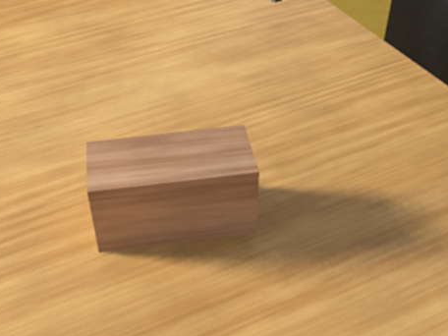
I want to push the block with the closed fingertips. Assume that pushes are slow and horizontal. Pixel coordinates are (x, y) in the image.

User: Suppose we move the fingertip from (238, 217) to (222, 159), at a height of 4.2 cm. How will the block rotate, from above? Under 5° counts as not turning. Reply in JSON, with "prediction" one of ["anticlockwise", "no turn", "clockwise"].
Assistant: {"prediction": "anticlockwise"}
